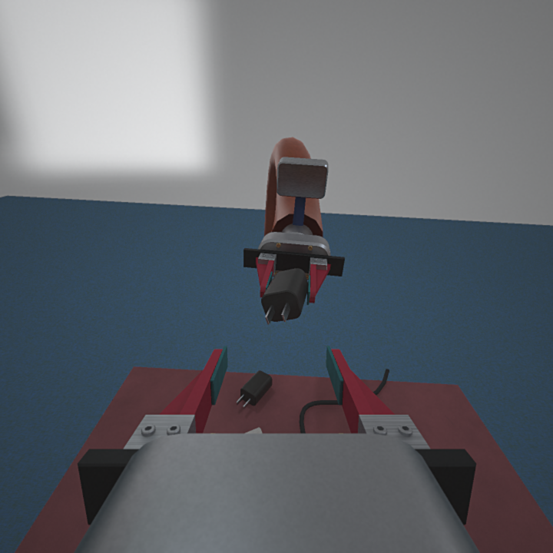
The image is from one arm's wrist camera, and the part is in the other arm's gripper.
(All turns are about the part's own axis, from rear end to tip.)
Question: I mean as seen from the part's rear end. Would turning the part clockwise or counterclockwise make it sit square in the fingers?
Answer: Counterclockwise
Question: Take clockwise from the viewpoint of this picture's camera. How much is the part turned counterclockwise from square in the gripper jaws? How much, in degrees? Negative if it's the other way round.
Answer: 21
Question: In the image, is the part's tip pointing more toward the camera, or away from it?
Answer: Toward
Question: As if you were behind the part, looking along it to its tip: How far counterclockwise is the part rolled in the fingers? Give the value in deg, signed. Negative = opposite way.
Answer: -21
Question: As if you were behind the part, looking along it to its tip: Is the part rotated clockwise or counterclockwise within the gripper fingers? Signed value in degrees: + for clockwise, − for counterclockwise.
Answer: 21
